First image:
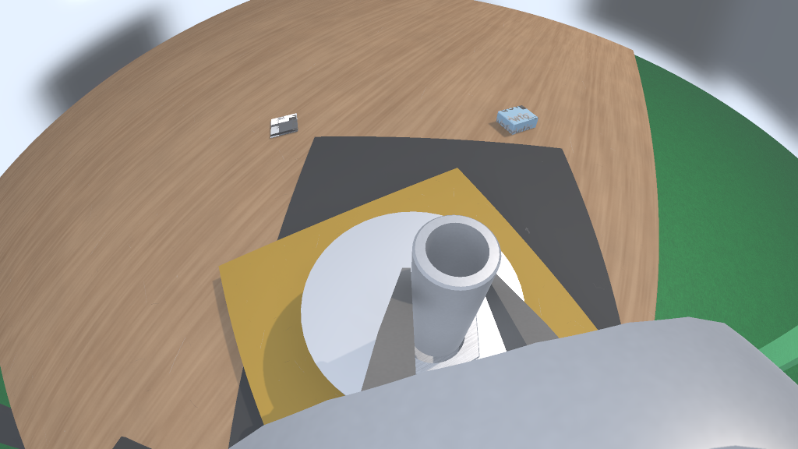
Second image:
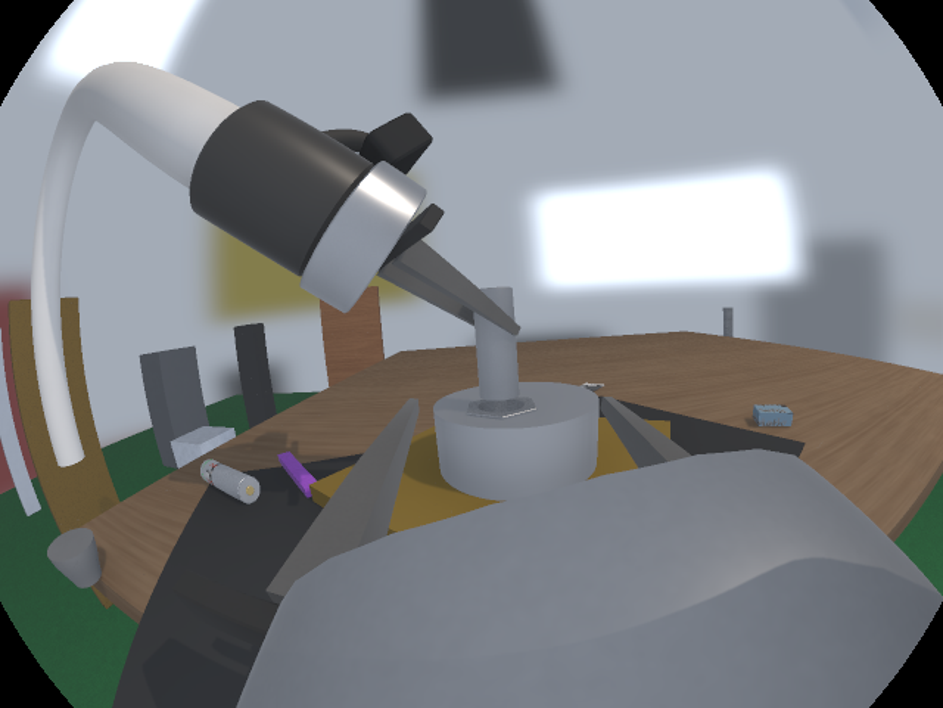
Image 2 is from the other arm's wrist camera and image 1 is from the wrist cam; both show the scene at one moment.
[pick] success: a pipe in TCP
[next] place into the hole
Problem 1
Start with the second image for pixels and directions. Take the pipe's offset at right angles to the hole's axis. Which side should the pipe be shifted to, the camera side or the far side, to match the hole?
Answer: The far side, 1.5 mm.

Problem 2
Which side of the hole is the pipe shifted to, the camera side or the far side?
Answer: The camera side, 1.5 mm.

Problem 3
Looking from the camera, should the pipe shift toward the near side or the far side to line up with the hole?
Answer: Far side
